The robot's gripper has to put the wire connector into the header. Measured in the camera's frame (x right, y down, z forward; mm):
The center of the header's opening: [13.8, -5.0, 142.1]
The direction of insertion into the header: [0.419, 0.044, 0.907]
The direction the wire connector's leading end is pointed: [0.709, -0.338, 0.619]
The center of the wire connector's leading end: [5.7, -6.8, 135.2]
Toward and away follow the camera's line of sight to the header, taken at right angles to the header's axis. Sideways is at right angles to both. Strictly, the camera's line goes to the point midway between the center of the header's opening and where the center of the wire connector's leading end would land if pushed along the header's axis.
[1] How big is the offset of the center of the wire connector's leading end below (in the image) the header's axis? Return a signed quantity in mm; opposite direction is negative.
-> 0
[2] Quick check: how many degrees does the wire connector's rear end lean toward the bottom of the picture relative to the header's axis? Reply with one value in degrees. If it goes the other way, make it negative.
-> 27
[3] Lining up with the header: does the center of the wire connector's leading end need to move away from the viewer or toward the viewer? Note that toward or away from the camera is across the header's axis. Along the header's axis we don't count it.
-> Toward
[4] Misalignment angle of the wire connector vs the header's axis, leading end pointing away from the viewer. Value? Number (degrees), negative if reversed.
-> -19
